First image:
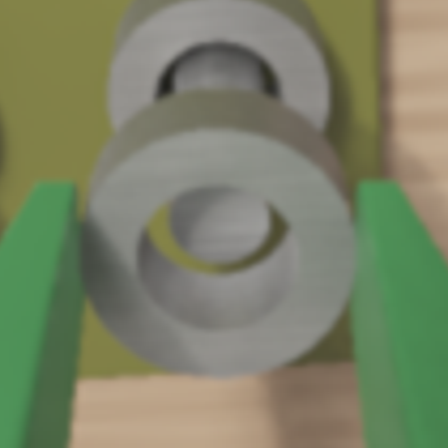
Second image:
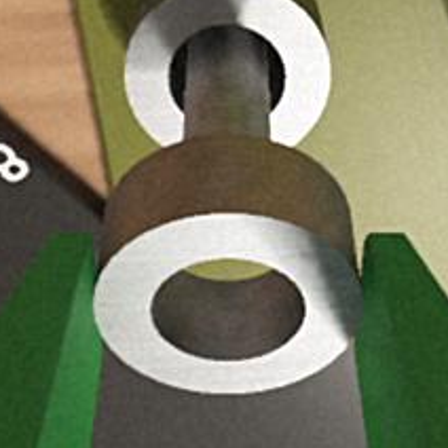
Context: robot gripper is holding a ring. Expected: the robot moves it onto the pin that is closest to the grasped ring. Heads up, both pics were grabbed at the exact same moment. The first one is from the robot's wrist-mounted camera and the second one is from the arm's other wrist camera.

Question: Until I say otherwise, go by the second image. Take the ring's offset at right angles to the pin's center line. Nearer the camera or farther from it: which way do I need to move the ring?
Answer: Nearer the camera.
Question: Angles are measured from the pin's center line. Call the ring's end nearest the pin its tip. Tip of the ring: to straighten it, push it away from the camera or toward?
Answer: Away
